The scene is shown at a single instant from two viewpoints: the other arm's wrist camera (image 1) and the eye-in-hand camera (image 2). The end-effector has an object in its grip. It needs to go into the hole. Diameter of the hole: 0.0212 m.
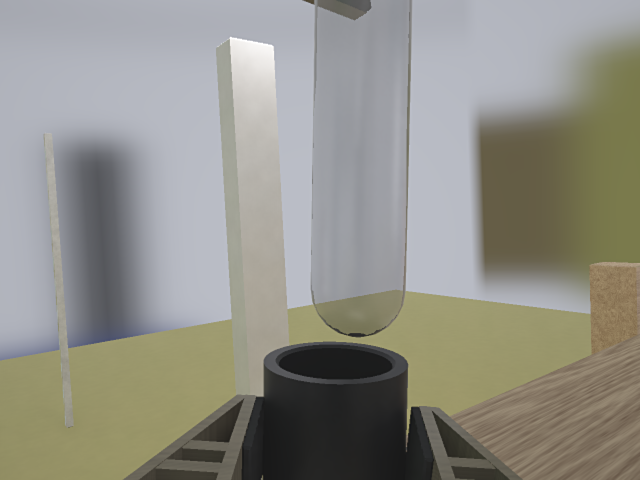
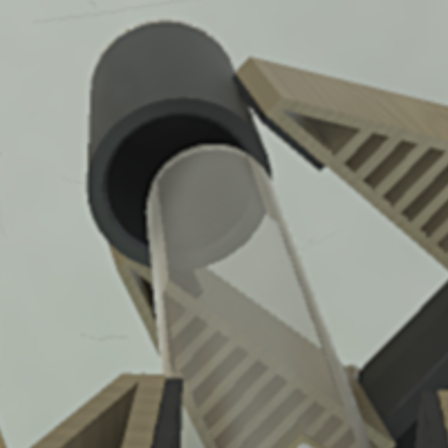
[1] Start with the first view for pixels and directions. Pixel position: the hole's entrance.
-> (335, 359)
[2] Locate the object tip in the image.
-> (356, 335)
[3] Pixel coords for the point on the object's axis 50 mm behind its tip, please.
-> (362, 59)
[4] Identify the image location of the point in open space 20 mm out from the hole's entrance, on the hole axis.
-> (337, 253)
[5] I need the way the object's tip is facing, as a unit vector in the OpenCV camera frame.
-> [-0.01, 1.00, 0.05]
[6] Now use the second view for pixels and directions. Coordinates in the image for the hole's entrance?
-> (180, 186)
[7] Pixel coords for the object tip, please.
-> (207, 185)
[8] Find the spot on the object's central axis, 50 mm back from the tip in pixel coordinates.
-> (254, 389)
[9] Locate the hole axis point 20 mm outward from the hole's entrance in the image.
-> (191, 248)
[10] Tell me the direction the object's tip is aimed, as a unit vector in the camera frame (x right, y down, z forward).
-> [-0.12, -0.25, 0.96]
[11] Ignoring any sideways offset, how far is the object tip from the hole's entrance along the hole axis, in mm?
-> 5.0 mm
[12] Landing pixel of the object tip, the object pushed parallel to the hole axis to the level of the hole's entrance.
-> (204, 171)
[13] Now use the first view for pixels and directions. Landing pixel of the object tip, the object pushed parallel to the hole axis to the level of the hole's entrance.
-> (356, 361)
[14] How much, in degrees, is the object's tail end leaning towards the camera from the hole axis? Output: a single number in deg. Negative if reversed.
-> 0.0
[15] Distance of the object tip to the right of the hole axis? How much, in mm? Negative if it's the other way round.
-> 3.9
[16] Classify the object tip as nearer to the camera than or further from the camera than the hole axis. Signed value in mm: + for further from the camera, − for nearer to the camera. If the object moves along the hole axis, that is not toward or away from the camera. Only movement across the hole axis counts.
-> -0.9
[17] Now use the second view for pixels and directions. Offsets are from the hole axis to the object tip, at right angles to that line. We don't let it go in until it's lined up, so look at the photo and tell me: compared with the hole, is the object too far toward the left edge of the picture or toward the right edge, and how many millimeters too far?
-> Toward the right edge, 3.7 mm
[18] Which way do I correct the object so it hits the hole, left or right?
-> left
